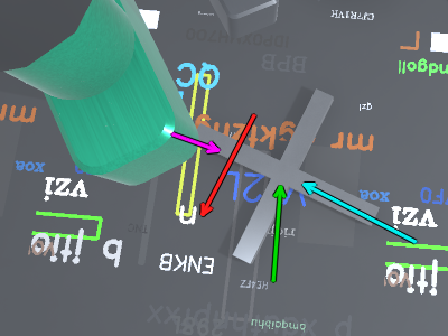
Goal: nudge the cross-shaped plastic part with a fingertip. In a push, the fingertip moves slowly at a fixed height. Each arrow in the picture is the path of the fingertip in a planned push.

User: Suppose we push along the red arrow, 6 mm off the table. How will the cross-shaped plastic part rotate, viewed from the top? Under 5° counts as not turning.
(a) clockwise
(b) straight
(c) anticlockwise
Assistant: c
